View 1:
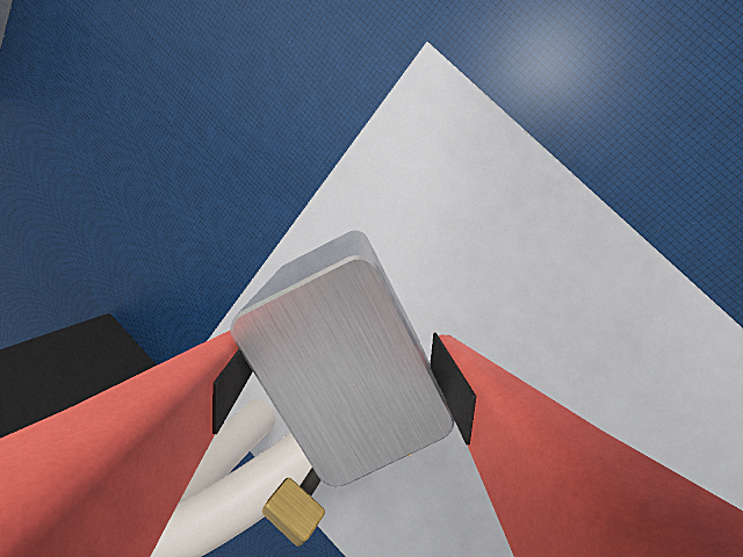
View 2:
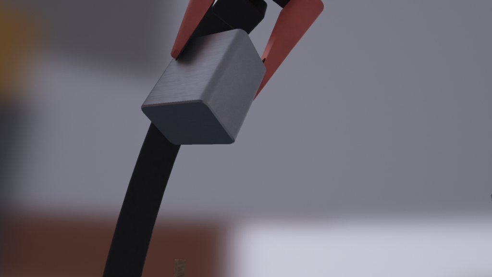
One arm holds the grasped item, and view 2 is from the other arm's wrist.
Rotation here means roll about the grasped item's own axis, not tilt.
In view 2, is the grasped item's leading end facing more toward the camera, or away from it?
toward

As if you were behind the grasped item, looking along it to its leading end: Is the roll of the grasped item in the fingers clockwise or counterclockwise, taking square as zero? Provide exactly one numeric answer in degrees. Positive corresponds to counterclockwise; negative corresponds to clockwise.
31.1

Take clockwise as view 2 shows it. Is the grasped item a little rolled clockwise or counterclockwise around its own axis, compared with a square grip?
clockwise

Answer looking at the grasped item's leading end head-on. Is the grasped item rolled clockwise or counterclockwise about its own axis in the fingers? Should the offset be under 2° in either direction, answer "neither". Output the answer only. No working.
clockwise
